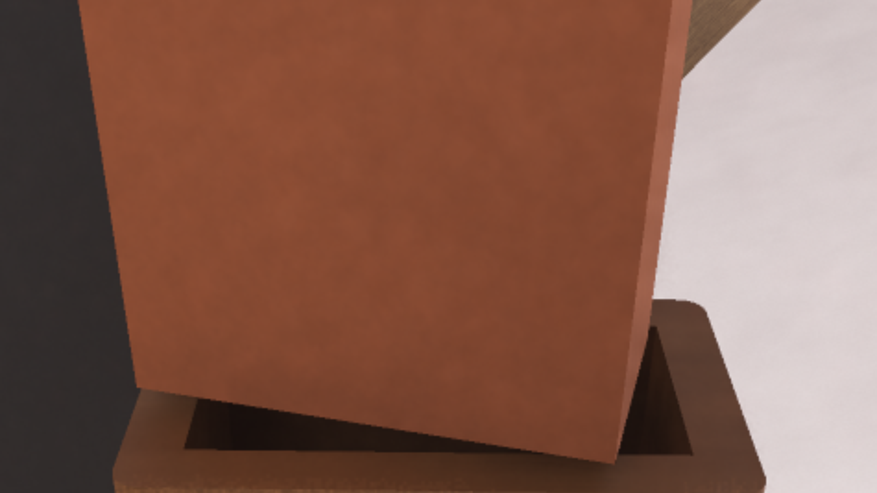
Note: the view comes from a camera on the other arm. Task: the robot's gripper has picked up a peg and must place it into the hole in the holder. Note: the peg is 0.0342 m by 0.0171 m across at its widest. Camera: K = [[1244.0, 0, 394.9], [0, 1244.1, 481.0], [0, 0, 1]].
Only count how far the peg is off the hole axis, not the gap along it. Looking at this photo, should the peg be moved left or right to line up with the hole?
It should be moved right.
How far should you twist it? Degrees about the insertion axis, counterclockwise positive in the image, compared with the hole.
+15
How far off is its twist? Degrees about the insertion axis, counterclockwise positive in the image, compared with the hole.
-15
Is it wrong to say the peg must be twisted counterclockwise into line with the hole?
No
